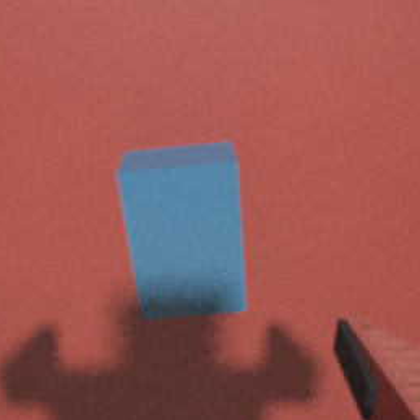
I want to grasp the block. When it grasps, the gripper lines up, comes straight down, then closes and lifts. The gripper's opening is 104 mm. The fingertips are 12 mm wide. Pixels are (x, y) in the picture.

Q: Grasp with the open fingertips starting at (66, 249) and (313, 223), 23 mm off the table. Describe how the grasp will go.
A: It's held firmly, and lifts cleanly.
